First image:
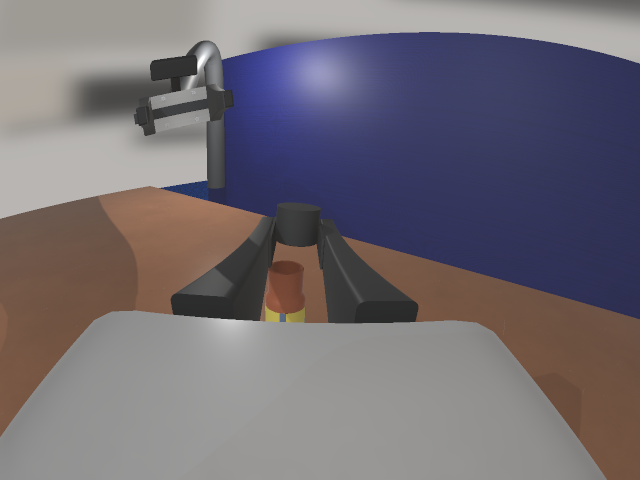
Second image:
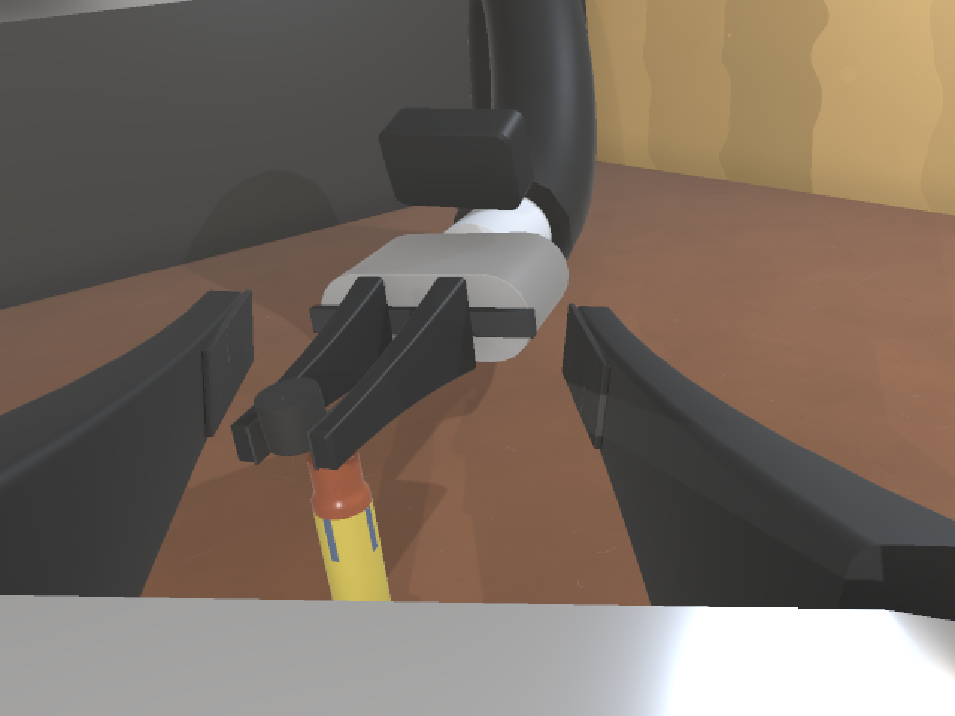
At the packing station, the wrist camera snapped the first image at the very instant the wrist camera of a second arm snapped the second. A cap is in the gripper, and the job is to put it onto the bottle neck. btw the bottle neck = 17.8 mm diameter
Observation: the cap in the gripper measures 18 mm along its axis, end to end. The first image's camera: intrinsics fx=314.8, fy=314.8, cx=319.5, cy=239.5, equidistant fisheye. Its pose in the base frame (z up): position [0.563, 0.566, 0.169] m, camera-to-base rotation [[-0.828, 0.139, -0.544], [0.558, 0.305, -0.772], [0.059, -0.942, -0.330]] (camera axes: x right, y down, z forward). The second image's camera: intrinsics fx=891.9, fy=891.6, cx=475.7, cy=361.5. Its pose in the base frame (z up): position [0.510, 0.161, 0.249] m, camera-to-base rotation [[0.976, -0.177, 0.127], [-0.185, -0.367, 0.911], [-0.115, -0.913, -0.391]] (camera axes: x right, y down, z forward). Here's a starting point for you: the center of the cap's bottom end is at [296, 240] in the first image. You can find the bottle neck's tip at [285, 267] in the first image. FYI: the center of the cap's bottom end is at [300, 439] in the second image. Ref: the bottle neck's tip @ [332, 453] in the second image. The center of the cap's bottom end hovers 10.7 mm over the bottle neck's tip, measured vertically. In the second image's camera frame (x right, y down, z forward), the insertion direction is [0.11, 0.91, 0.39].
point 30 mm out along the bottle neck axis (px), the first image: [287, 207]
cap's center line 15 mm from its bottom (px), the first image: [298, 211]
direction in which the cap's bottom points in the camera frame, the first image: [-0.10, 0.96, 0.27]
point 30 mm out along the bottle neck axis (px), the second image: [316, 375]
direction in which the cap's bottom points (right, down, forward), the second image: [0.18, 0.89, 0.42]
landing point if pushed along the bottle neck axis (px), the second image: [306, 466]
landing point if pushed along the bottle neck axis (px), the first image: [295, 259]

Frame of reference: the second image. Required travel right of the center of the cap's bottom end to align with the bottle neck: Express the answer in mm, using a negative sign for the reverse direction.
9.5

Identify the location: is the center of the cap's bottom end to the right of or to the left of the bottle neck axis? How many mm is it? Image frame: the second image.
left, 9.5 mm

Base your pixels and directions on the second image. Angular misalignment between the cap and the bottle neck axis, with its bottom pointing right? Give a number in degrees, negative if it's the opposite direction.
4

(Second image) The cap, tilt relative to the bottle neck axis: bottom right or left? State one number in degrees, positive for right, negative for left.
4

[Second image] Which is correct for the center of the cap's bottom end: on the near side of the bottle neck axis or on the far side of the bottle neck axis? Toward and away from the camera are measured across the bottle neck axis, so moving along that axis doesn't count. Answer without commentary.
near side

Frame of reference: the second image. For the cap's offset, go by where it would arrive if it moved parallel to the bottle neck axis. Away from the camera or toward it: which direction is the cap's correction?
Away from the camera.

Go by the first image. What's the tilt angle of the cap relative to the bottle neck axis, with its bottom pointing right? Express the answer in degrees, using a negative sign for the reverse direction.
-3

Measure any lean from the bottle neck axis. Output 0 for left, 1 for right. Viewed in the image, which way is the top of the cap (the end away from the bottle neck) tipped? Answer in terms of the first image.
1
